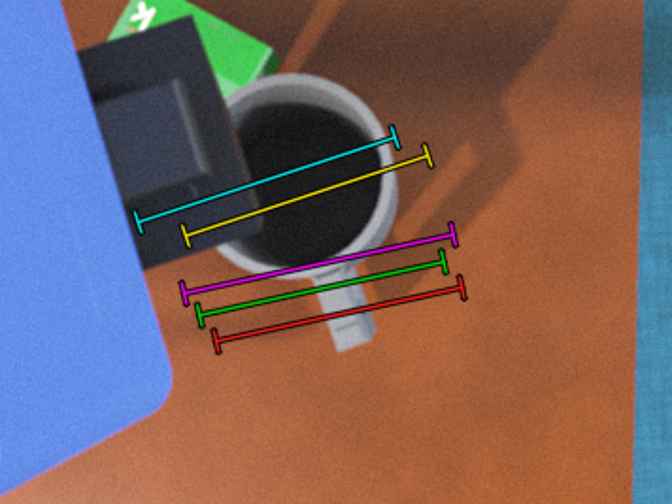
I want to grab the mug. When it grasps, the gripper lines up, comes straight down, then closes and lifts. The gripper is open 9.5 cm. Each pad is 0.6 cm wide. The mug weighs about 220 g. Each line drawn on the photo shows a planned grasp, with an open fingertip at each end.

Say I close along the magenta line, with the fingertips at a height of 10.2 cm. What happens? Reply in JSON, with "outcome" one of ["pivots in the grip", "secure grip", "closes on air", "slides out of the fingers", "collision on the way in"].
{"outcome": "slides out of the fingers"}
